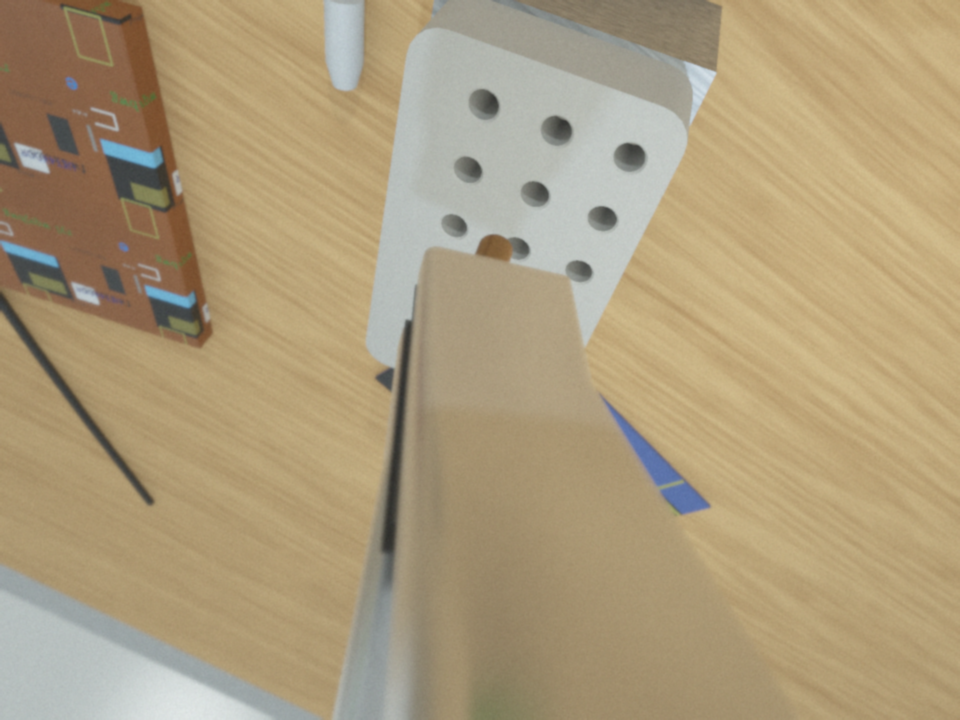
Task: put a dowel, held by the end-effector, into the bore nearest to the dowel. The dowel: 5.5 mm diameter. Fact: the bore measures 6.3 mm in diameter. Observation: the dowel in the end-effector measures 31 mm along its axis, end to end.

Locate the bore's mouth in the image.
[555, 132]

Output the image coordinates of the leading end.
[495, 249]

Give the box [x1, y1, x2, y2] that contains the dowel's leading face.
[478, 233, 512, 264]

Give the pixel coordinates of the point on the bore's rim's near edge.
[561, 118]

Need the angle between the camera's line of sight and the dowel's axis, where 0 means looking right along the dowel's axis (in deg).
32.6°

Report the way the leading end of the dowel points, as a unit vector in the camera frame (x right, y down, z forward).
[0.19, -0.64, 0.75]

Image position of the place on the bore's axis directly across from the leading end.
[504, 253]

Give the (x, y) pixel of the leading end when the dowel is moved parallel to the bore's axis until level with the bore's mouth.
[548, 128]

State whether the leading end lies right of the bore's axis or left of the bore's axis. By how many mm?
left, 1.6 mm

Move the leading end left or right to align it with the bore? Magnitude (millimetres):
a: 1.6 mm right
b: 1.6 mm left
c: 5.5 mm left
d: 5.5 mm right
a

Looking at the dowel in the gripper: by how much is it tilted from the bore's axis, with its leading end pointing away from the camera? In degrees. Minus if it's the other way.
+6.2

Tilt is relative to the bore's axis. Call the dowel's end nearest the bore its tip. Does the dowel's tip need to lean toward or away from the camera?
It needs to lean toward the camera.

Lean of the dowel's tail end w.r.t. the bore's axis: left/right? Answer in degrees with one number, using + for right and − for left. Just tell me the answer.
+2.7
